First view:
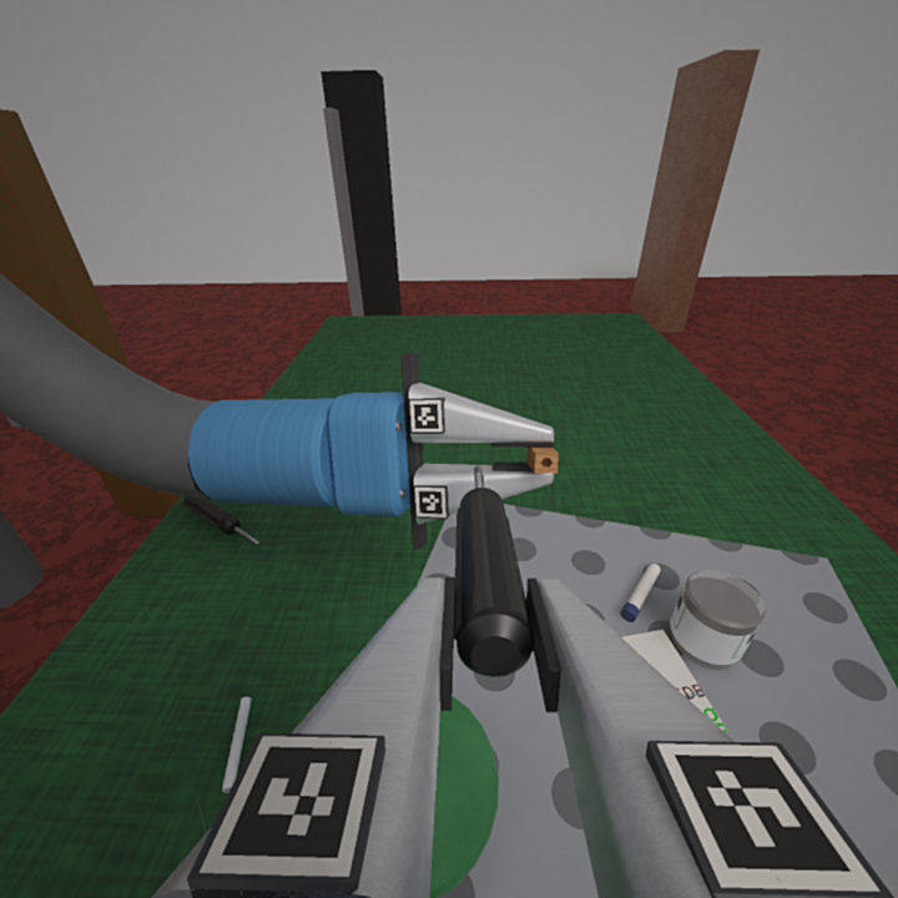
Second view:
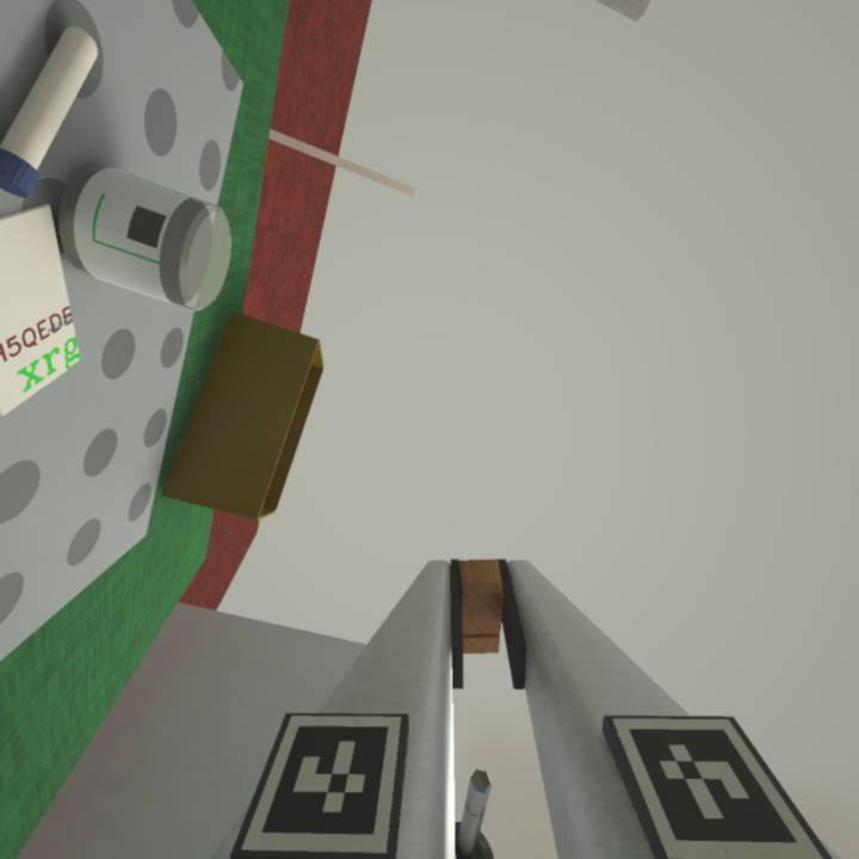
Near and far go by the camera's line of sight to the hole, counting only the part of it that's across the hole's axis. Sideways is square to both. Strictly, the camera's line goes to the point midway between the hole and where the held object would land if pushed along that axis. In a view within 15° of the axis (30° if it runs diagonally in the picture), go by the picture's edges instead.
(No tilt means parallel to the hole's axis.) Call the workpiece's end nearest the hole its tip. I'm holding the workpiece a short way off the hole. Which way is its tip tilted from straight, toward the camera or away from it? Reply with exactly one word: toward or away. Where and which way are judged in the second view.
away

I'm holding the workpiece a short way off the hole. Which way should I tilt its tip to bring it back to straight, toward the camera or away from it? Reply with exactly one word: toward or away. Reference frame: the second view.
toward

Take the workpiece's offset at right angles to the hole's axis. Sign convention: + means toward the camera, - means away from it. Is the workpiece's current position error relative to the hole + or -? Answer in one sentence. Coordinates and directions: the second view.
The error is +.

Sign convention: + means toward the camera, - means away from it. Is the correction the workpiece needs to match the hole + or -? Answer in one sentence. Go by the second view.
The correction is -.

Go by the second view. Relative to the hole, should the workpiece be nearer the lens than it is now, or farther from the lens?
Farther

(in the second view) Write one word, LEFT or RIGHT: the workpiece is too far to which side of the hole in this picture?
RIGHT

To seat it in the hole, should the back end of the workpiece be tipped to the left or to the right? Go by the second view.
right

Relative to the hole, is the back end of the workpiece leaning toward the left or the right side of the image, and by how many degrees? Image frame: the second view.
Toward the left side, 4.6 degrees

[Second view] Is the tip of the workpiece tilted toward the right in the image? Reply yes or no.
yes
